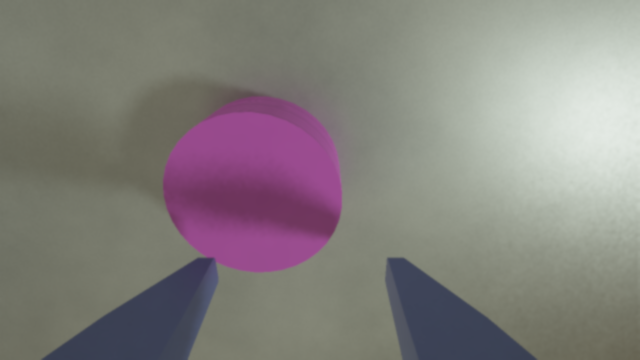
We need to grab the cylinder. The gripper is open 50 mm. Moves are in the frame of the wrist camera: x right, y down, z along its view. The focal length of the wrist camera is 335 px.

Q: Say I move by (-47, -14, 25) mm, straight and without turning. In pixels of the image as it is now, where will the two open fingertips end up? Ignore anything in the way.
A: (111, 213) and (245, 213)

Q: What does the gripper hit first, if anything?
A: The cylinder
